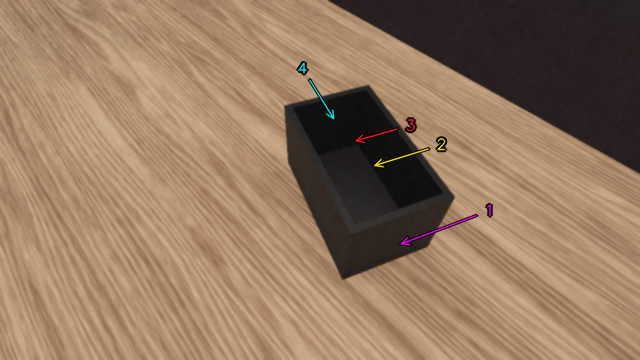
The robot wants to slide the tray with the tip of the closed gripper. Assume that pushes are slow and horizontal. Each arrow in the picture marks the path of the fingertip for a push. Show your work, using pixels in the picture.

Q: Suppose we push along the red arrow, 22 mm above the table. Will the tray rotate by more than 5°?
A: Center of mass: (355, 181)
Path: (397, 129) to (356, 140)
Looking along the push, its line passes 32 mm right of the center of mass.
Pushing on the right turns it counterclockwise.
Answer: Yes
